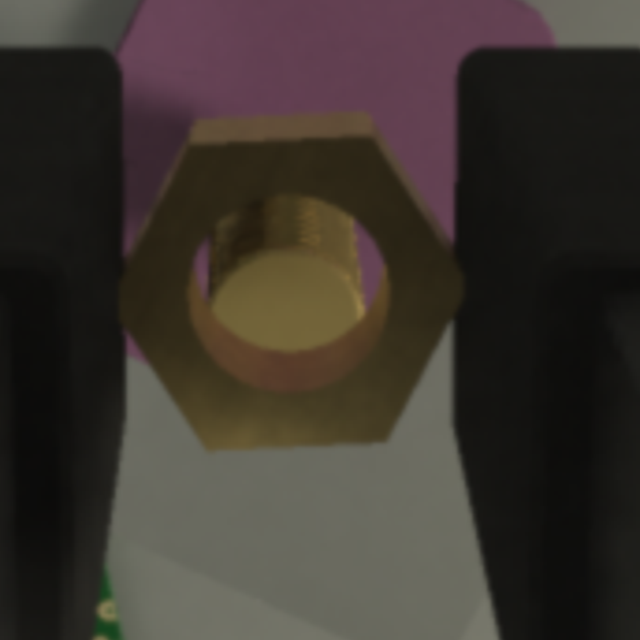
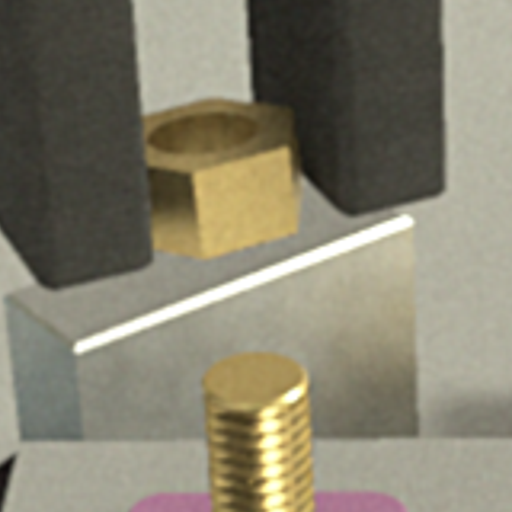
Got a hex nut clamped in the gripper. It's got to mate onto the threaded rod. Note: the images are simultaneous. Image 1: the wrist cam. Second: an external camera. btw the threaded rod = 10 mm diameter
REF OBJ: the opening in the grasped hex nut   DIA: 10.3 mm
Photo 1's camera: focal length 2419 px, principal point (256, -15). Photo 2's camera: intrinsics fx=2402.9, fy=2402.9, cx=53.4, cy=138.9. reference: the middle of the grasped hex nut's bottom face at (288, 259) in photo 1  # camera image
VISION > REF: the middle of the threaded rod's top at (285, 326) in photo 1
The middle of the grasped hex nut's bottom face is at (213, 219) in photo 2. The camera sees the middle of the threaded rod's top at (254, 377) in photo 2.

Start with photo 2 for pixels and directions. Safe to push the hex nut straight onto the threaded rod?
No. Swing the hex nut's tail end 3° right and 4° to the near side, pivoting on its leading end. Shift the hex nut 2.8 mm right and 7.6 mm to the near side. Then slide it straight on.
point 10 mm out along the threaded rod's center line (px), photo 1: (287, 383)
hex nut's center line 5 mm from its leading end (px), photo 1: (288, 279)
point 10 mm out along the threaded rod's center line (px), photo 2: (248, 281)
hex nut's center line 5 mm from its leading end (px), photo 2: (207, 169)
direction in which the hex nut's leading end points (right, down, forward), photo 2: [0.13, 0.92, 0.36]
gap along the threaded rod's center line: 12.5 mm
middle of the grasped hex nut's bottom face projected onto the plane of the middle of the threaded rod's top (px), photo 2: (221, 336)
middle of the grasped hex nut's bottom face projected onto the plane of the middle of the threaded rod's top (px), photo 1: (286, 196)
